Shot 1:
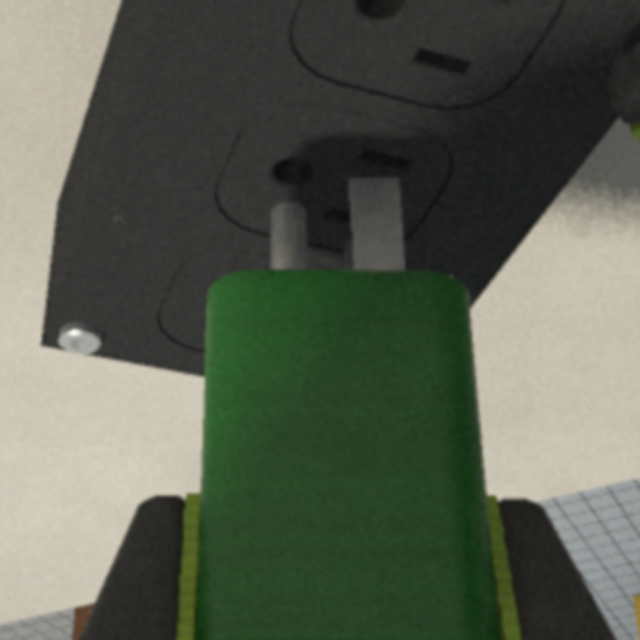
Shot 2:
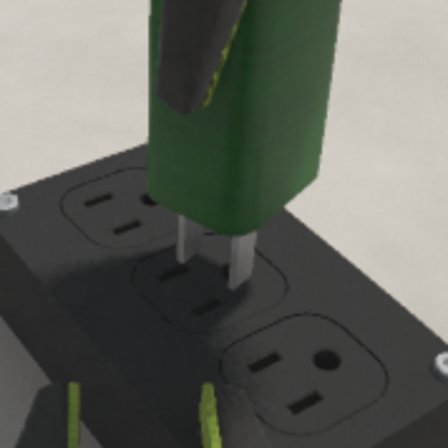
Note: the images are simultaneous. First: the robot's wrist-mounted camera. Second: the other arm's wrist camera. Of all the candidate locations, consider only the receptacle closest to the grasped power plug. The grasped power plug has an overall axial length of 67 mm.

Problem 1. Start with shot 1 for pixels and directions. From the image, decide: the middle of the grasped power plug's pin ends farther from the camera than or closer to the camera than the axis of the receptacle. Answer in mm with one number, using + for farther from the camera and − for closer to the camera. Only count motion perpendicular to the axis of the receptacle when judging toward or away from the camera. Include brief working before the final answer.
Shot 1: leading end at [332, 211], receptacle at [332, 183]
Shot 2: leading end at [228, 256], receptacle at [209, 280]
Let g be the gap along the axis, d the offset away from shot 1's camera, and s the offset to the right in shot 1
s ≈ -0.1 mm
In shot 1 it looks 3.7 mm out along the axis: 0.75 g + 0.66 d = 3.7
In shot 2 it looks 3.5 mm across the axis (right is positive): -0.87 d - 0.49 s = 3.5
Solving: g = 8.4 mm, d = -4.0 mm
Final answer: -4.0
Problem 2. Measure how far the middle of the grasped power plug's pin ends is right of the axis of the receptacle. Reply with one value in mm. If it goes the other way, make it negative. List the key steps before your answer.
Leading end at [332, 211], receptacle at [332, 183]
Gap along the axis ≈ 8.4 mm
Pushed straight in, it lands at [331, 163]
Its miss has a component of 0.6 px left
Scale that way ≈ 7.25 px/mm
Offset = 0.6 / 7.25 = 0.1 mm
Final answer: -0.1
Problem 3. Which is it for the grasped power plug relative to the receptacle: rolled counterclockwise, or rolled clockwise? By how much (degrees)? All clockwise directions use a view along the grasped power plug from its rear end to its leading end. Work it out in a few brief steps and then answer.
Across its leading end, its midline runs from [271, 210] to [393, 212]
Matched to the receptacle, that would run from [274, 198] to [389, 224]
So it's rolled about 18° counterclockwise
Final answer: 18° counterclockwise
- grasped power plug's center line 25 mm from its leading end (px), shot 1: [336, 367]
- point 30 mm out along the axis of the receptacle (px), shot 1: [336, 362]
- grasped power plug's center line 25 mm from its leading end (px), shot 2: [237, 155]
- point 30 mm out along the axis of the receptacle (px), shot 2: [218, 163]
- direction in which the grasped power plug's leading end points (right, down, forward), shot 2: [0.02, 0.72, 0.69]
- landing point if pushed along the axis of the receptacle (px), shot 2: [225, 287]
